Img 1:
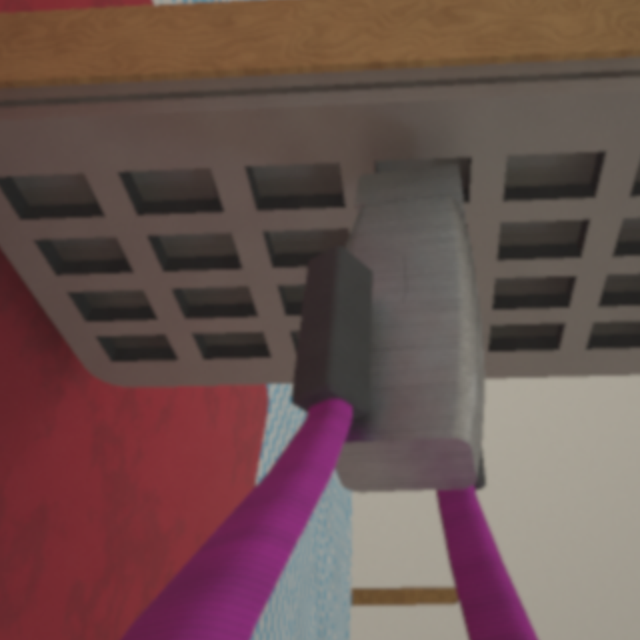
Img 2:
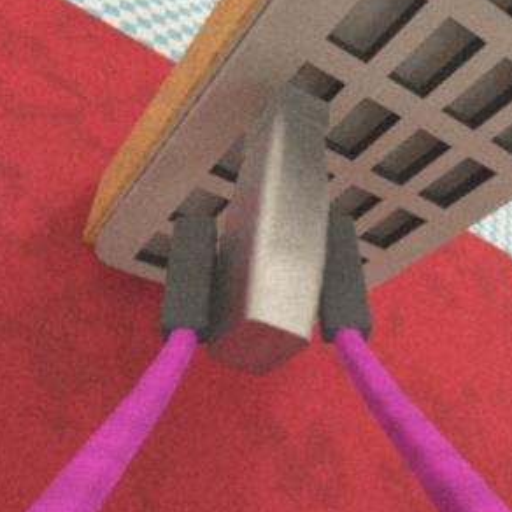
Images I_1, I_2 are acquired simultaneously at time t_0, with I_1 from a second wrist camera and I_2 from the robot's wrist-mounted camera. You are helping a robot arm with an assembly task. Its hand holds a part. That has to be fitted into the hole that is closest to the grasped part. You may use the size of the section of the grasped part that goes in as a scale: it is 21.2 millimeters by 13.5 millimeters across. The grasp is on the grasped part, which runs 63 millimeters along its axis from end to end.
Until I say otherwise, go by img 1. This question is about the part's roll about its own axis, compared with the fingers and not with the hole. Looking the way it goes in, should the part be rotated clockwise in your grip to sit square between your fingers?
No
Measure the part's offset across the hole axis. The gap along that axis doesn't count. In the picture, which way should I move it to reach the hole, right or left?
right
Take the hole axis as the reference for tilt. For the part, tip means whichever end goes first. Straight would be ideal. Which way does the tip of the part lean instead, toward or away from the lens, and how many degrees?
Away from the lens, 7°
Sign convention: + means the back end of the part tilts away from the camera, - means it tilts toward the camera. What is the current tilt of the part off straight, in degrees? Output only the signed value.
-7
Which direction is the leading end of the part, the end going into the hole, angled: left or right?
right
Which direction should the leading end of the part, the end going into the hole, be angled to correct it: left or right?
left
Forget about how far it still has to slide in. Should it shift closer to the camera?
No
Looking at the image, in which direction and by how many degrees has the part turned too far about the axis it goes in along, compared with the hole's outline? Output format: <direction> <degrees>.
counterclockwise 7
